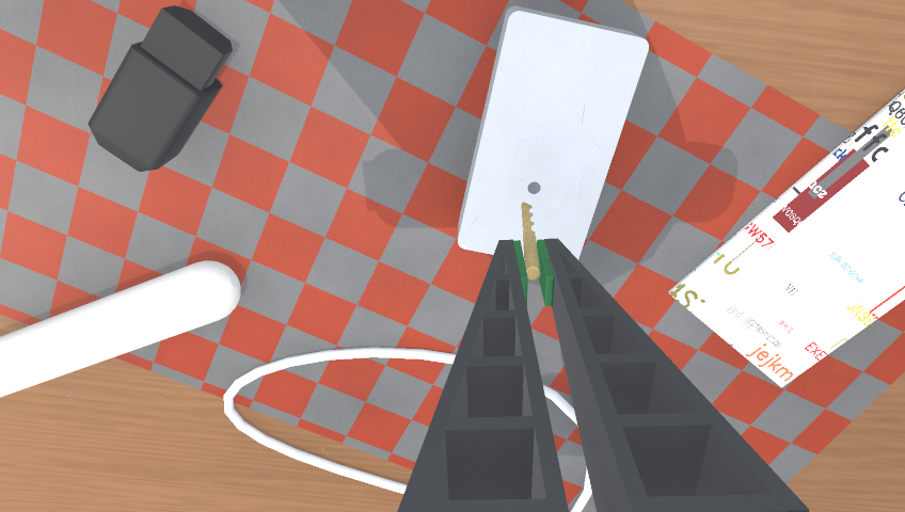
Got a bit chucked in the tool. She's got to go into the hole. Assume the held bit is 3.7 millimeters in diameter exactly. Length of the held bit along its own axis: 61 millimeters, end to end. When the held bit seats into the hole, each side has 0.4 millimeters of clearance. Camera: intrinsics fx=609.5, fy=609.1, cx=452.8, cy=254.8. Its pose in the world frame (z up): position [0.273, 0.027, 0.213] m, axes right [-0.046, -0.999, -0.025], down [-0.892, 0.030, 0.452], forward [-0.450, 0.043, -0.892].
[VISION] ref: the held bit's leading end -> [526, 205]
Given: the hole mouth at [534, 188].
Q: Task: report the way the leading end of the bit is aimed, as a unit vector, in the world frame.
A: [-0.11, -0.06, -0.99]
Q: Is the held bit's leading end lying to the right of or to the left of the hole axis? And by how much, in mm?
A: 3.9 mm left
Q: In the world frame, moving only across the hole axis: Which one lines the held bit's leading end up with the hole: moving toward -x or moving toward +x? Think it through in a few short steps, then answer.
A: Move to the right ≈ 3.9 mm, along [0.23, -0.97, 0.00]
Move away from the viewer ≈ -3.7 mm, along [-0.97, -0.23, 0.00]
x: 3.9 × 0.23 + -3.7 × -0.97 = 4.5 mm
Answer: +x
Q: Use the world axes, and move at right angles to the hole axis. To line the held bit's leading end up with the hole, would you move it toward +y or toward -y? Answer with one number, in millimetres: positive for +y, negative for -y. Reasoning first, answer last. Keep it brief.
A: Move to the right ≈ 3.9 mm, along [0.23, -0.97, 0.00]
Move away from the viewer ≈ -3.7 mm, along [-0.97, -0.23, 0.00]
y: 3.9 × -0.97 + -3.7 × -0.23 = -2.9 mm
Answer: -2.9
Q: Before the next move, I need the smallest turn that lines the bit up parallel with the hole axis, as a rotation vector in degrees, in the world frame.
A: [3, -6, 0]
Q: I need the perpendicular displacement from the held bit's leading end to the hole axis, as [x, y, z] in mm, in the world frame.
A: [4.5, -3.0, 0.0]
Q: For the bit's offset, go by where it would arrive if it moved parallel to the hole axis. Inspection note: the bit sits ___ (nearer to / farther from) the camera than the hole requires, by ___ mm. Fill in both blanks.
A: Farther from, 3.7 mm
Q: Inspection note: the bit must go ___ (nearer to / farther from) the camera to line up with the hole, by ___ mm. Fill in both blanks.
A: Nearer to, 3.7 mm
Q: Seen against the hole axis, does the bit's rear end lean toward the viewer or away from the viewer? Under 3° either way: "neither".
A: Toward
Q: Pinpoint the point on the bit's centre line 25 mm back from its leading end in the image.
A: [528, 228]
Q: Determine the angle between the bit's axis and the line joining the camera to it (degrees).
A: 16
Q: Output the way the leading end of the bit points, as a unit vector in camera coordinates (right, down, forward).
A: [0.09, -0.35, 0.93]
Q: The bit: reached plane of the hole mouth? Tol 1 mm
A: No
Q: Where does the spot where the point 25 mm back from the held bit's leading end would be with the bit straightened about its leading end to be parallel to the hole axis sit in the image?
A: [533, 237]
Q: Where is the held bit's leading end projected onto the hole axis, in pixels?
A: [535, 192]
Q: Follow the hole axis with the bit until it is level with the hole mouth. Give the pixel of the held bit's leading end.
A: [525, 200]
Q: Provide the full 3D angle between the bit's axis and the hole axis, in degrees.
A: 7
